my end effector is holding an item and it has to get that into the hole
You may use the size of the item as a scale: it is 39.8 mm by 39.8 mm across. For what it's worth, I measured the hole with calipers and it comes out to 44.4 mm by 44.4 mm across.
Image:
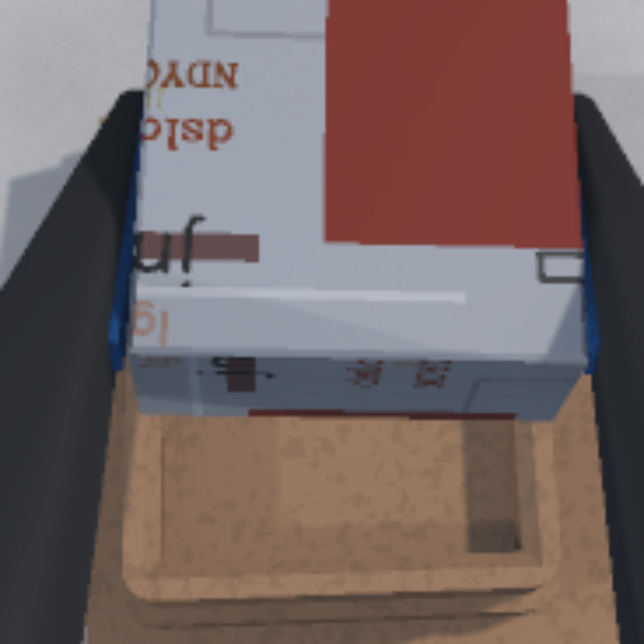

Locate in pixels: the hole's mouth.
(338, 374)
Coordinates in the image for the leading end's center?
(349, 227)
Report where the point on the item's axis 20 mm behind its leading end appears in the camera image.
(360, 147)
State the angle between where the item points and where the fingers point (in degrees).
68°
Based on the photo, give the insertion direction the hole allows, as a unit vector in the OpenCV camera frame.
[-0.07, 0.39, 0.92]
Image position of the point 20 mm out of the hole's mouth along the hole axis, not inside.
(345, 335)
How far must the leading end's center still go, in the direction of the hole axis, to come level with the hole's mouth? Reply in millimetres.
Can't tell exactly from nearly end-on: roughly 30 to 52 mm. A look from the side would settle it.
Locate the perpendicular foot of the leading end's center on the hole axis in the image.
(356, 273)
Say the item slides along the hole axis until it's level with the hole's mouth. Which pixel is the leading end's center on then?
(333, 336)
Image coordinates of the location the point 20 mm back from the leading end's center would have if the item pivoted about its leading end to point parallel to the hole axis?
(359, 160)
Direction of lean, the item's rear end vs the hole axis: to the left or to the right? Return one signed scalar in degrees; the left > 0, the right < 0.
0
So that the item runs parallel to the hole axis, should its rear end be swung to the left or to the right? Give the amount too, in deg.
0°
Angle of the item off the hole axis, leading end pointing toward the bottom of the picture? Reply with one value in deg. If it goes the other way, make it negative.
4
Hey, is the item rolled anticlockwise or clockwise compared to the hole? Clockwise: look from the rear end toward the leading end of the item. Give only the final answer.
clockwise
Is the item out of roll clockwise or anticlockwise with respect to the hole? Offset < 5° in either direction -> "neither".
neither
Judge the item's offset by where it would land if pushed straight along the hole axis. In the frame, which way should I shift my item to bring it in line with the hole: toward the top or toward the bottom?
bottom
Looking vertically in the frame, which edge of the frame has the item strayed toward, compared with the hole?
The top edge
